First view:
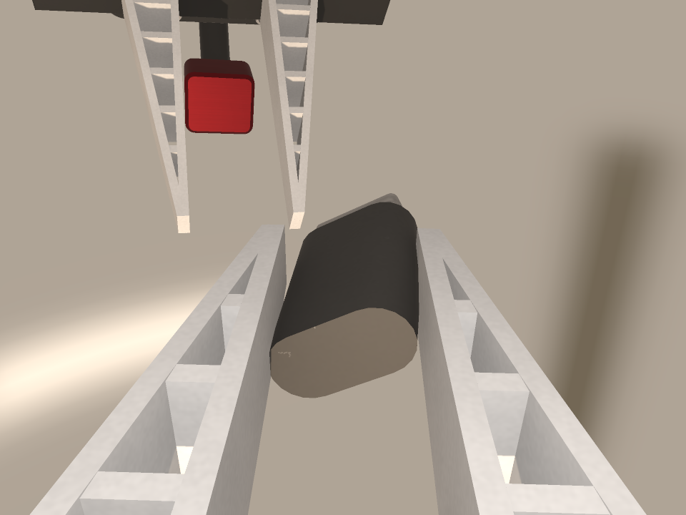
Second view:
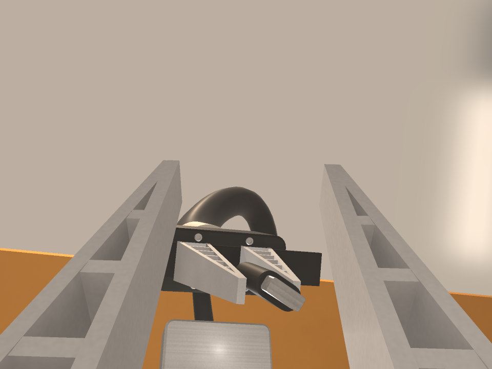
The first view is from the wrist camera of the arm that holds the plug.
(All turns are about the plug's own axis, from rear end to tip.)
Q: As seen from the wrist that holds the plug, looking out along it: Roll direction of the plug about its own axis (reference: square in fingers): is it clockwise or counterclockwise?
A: Counterclockwise
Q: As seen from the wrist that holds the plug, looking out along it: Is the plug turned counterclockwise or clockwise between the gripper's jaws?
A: Counterclockwise
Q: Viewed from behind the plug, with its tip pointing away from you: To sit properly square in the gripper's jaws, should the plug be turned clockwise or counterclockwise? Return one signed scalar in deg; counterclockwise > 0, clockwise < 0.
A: -29
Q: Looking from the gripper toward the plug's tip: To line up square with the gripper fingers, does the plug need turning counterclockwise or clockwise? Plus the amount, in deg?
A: Clockwise, 29°
